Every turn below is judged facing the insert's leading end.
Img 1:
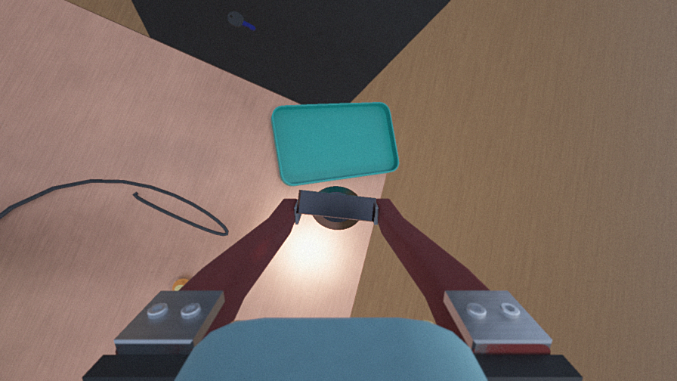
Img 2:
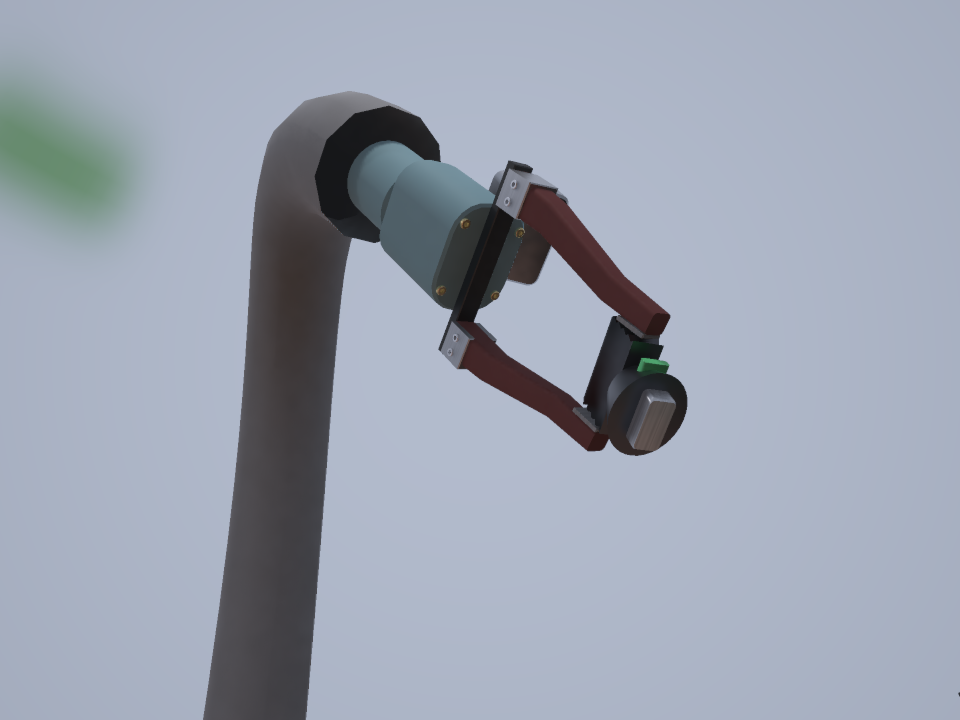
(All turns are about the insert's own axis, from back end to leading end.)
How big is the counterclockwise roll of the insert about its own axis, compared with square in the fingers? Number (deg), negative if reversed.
+6
